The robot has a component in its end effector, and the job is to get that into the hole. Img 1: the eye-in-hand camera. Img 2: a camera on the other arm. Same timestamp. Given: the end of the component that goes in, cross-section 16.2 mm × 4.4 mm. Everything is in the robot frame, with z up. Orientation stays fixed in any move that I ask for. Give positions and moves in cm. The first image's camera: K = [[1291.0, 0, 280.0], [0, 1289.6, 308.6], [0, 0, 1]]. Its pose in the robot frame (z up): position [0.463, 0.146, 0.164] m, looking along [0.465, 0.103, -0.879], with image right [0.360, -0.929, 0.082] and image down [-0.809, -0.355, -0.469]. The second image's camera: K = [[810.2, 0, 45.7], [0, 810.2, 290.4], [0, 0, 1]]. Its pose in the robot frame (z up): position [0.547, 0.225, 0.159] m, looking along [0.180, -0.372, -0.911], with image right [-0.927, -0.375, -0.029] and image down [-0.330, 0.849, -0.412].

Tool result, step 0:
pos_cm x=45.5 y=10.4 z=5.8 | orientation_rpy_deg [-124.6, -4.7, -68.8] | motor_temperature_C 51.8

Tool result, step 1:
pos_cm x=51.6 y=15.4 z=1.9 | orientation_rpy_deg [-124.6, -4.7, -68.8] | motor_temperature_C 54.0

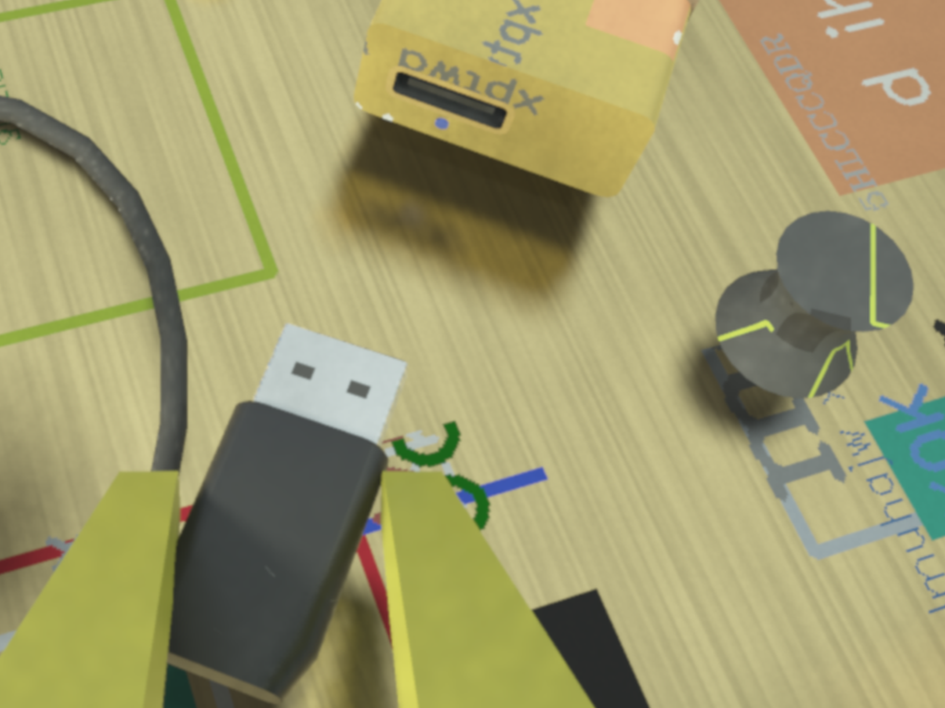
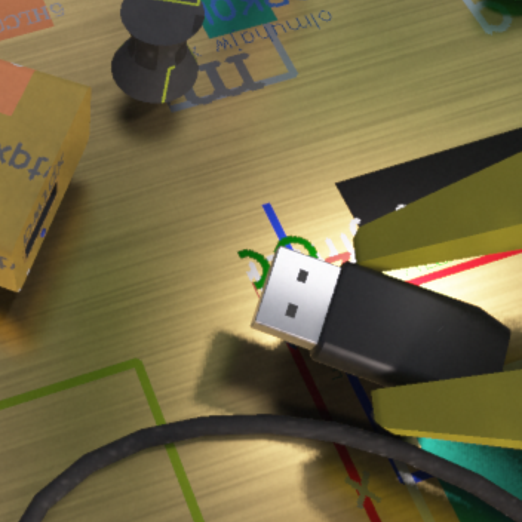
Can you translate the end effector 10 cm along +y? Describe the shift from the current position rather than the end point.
x=0.0 y=10.0 z=0.0
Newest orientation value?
[-124.6, -4.7, -68.8]
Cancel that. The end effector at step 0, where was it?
x=45.5 y=10.4 z=5.8
